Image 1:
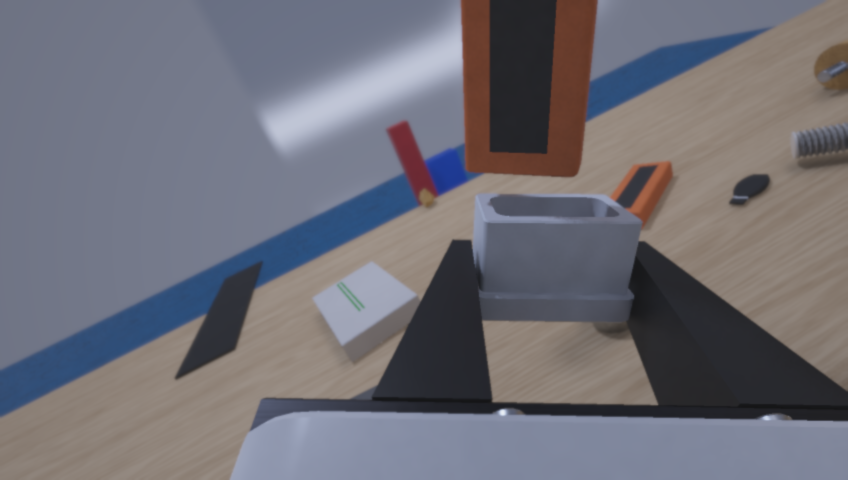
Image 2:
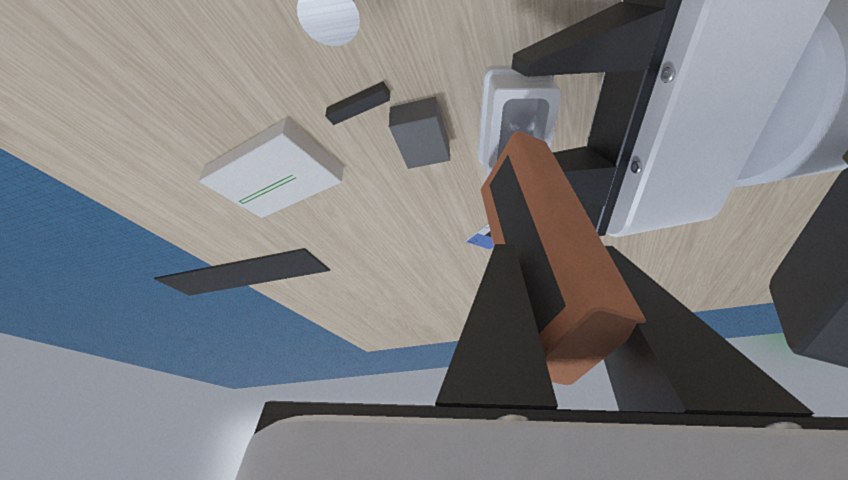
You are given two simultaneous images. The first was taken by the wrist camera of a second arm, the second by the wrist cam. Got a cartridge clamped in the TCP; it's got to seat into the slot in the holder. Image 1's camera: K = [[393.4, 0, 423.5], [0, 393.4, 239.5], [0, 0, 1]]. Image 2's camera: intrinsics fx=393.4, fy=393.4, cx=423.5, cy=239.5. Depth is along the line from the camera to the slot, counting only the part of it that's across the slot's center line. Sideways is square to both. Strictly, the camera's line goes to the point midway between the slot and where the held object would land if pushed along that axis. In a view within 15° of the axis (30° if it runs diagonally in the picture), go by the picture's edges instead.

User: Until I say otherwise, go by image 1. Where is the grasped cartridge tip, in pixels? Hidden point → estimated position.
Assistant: (522, 167)

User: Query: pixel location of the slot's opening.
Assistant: (551, 206)

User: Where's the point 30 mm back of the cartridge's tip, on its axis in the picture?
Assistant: (528, 19)

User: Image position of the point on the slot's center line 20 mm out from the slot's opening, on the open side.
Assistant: (562, 115)

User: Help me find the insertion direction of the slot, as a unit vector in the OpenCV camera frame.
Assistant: [0.00, 0.92, 0.39]

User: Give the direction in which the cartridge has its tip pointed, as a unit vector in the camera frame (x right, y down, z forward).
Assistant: [0.07, 0.90, 0.44]

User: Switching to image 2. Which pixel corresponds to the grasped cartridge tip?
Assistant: (512, 168)

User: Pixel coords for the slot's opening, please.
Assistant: (521, 139)

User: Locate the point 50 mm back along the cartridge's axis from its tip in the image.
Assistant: (553, 277)

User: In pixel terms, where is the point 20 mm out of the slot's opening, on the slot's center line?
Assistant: (532, 165)

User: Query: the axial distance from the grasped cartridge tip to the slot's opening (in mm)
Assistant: 8 mm

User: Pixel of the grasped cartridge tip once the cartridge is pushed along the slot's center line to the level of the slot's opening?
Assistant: (508, 157)

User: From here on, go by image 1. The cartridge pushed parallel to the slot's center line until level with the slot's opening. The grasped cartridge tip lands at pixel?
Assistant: (519, 201)

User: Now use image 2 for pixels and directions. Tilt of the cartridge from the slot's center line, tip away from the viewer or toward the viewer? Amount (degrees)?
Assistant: toward, 5 degrees

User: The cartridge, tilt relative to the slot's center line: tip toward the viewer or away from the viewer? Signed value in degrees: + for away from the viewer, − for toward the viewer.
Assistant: -5

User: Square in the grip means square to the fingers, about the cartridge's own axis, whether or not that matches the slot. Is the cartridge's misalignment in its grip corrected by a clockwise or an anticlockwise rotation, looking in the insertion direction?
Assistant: Anticlockwise

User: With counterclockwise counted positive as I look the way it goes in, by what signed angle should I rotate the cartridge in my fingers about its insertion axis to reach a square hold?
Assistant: 23°

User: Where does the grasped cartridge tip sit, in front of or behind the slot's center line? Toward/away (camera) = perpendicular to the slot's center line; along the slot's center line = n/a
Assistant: behind

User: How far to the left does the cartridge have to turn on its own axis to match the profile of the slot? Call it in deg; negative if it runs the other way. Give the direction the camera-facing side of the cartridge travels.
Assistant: 23

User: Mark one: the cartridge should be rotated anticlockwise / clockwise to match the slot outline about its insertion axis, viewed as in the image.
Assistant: anticlockwise

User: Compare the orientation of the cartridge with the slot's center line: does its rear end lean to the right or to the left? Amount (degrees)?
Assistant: right, 1 degree

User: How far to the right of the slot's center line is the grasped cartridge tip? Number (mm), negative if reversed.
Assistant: -6

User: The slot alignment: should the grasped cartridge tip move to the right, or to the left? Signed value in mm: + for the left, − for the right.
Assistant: -6
